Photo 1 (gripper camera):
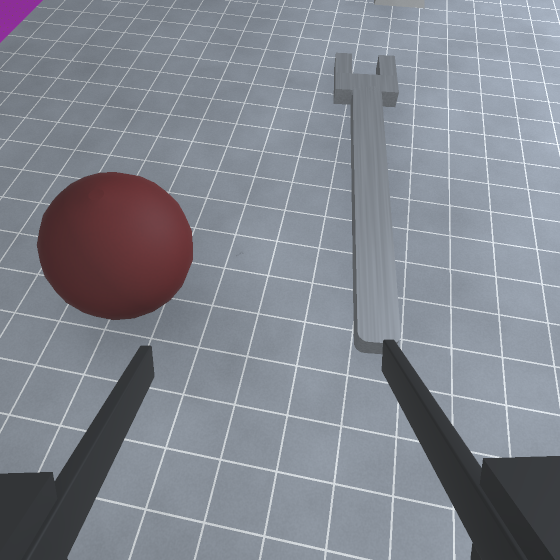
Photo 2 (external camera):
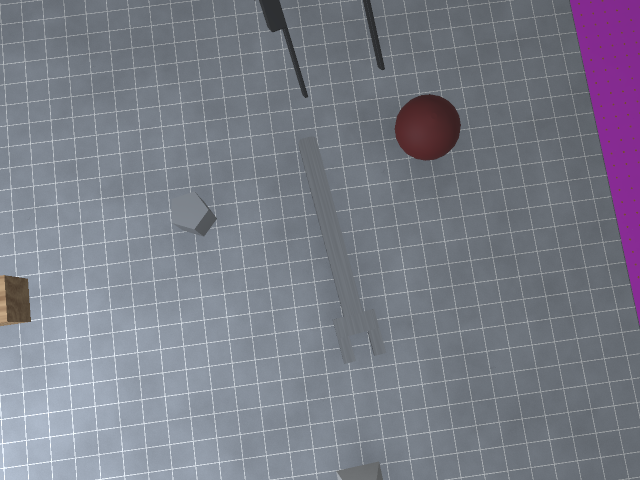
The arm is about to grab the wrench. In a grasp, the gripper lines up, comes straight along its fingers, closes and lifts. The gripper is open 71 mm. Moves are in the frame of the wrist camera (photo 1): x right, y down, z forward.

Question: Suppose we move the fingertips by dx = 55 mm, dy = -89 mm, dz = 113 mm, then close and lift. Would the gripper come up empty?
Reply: No

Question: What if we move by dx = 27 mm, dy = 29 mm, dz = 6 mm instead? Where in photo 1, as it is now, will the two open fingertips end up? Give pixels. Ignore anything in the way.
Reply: (243, 447) and (461, 441)

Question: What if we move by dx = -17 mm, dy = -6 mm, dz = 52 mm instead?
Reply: (146, 324) and (314, 320)

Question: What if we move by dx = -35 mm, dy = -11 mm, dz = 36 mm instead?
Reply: (87, 315) and (271, 311)
